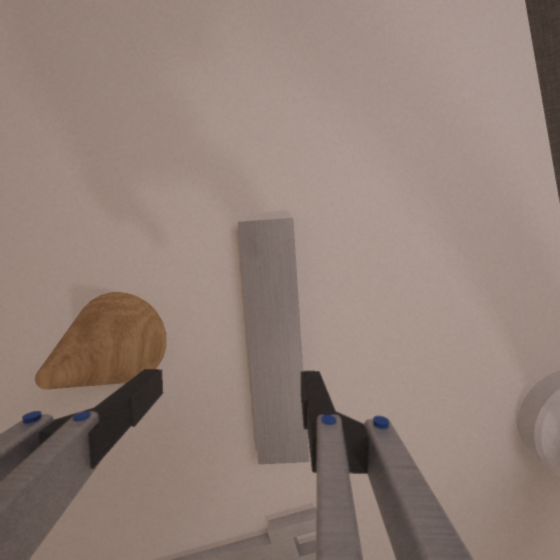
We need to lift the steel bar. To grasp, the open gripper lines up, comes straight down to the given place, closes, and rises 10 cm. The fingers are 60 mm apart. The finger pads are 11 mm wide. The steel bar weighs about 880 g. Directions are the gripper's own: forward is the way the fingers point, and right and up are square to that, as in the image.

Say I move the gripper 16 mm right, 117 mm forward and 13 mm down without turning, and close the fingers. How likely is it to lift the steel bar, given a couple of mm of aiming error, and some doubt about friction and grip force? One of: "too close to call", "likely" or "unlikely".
likely
